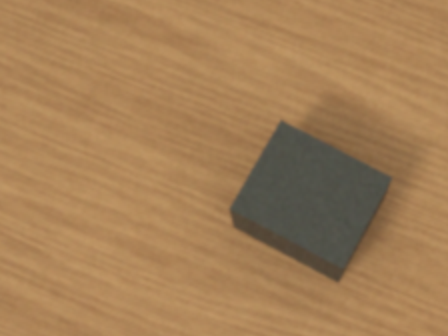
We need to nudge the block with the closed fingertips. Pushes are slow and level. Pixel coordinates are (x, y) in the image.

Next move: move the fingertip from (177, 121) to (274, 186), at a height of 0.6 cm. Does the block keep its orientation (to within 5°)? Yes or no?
Yes

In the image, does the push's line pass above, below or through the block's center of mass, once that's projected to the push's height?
Through it

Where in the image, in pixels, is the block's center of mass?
(310, 203)

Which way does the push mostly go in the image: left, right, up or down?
right
